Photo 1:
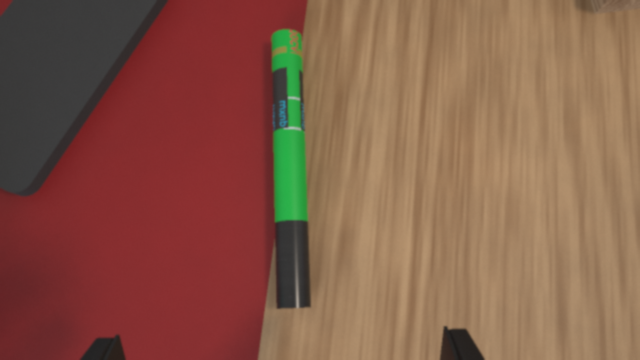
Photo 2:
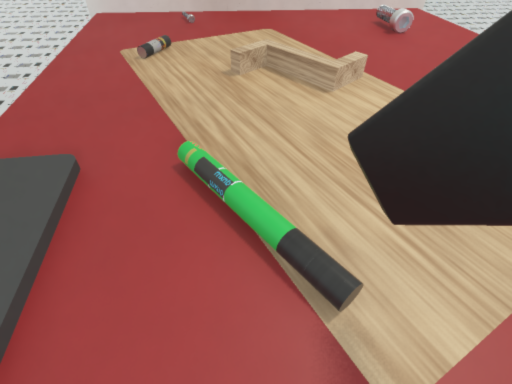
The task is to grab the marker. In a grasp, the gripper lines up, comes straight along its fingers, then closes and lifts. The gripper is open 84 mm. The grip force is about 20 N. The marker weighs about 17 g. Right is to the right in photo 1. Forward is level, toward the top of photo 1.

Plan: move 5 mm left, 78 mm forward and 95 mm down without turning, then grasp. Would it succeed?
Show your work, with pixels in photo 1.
Open fingertips: [205, 166] and [374, 162]
Their height above the table: 9 mm
Way in: clear.
The fingers overlap it by 14 mm from their tips.
Width at the pads: 15 mm
Once gripped, the pads press on it head-on.
Weight: about 17 g
Center of mass: [289, 163]
The pads can hold that.
Answer: Yes

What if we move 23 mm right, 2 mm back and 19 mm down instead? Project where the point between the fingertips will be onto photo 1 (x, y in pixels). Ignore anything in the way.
[364, 348]

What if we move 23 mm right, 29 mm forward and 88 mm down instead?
[350, 263]

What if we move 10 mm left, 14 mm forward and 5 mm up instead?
[245, 293]

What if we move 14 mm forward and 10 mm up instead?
[281, 292]

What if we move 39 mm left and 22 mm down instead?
[164, 342]

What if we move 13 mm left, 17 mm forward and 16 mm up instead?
[223, 279]
